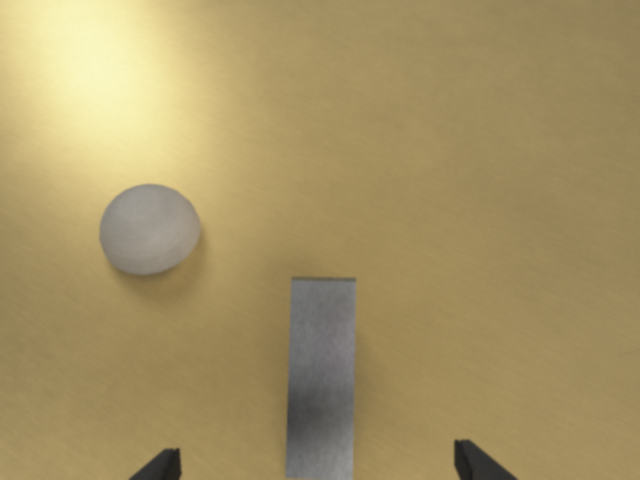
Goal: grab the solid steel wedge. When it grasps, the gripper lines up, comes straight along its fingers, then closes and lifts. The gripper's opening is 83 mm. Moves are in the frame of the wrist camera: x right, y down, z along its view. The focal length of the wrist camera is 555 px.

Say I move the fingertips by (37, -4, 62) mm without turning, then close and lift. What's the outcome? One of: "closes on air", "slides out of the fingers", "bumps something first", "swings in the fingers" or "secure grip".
bumps something first
